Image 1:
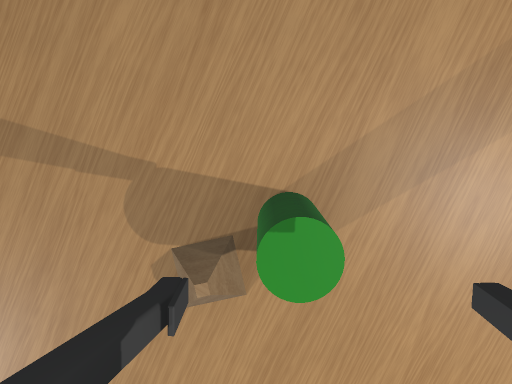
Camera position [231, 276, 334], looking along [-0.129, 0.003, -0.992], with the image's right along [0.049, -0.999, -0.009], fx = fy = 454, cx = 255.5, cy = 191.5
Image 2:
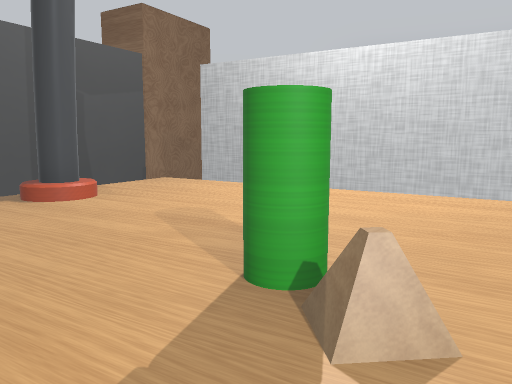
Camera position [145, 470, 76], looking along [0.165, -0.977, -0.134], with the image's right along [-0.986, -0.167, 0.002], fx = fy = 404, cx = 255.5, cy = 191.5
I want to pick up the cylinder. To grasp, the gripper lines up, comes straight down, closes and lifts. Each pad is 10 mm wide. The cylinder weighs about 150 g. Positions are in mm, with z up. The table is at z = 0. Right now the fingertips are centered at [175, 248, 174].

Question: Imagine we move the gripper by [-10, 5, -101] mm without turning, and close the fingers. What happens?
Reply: It's held firmly, and lifts cleanly.
